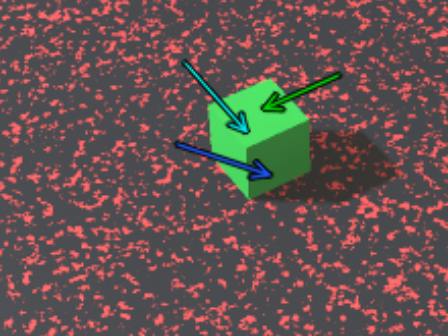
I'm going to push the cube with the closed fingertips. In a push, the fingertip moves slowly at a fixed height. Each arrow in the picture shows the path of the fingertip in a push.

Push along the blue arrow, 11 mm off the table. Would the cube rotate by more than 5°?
Yes.
